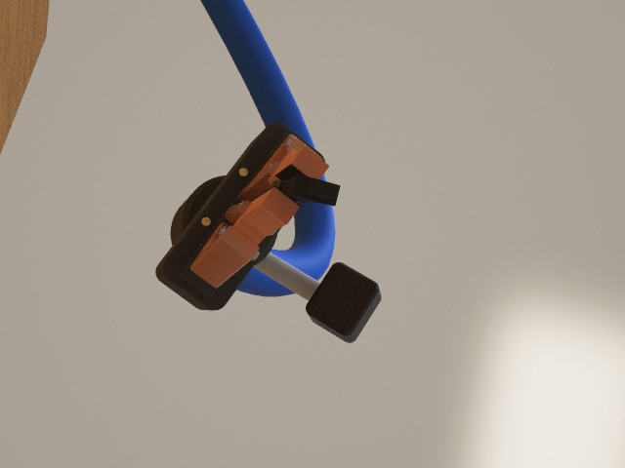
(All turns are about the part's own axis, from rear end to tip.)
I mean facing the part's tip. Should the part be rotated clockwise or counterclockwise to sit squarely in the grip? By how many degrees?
clockwise, 24°
